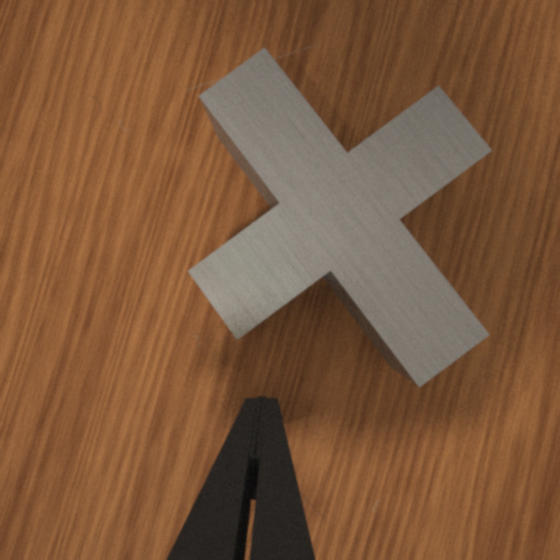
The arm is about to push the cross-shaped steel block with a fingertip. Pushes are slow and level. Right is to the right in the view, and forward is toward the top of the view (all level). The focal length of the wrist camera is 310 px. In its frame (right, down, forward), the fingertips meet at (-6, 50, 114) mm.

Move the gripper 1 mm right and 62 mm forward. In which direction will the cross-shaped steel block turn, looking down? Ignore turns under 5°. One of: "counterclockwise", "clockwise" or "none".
clockwise

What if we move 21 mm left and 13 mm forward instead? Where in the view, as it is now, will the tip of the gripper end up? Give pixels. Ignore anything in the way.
(206, 378)

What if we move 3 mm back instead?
(262, 422)
